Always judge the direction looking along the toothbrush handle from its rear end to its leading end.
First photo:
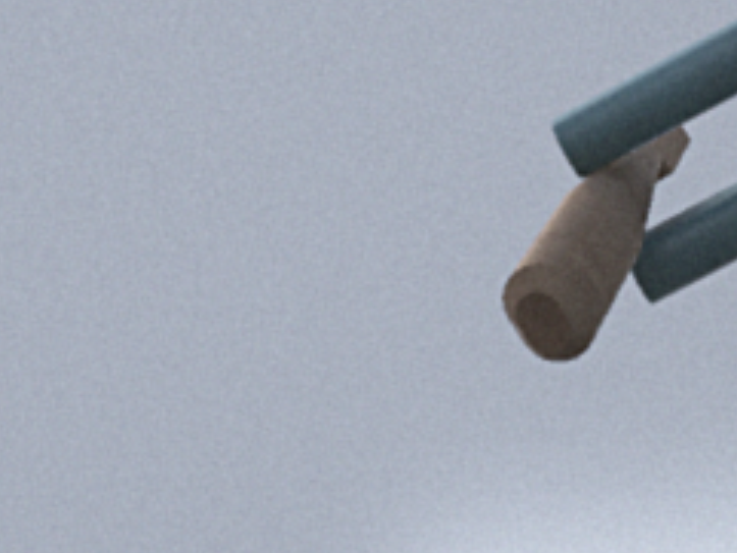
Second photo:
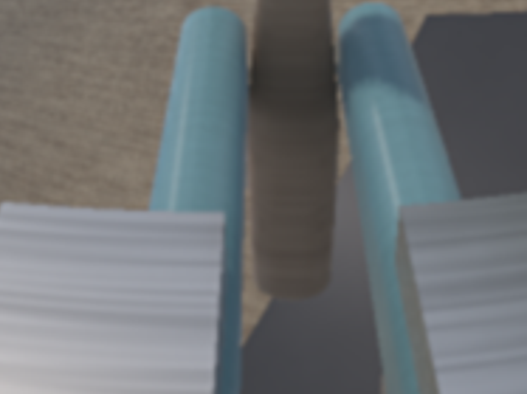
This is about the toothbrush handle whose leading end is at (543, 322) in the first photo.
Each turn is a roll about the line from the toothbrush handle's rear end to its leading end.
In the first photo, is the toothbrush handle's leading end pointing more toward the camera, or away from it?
toward
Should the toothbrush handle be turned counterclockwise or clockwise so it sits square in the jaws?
counterclockwise
